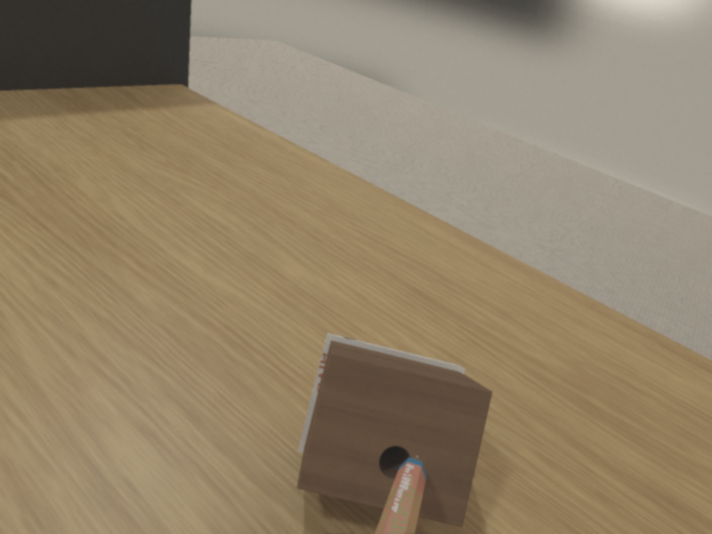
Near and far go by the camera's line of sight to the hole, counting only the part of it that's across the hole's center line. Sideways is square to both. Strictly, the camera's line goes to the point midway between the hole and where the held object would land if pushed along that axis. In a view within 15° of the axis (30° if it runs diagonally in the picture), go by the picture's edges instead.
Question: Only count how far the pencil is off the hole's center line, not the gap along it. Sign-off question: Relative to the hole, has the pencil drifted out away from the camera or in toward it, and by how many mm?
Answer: In toward the camera, 1.7 mm
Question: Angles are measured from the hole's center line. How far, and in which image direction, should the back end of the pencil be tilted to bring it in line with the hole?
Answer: 14° to the right
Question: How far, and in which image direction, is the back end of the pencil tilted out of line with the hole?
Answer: 14° to the left
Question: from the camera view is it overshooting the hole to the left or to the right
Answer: to the right
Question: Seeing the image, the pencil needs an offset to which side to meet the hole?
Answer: The left
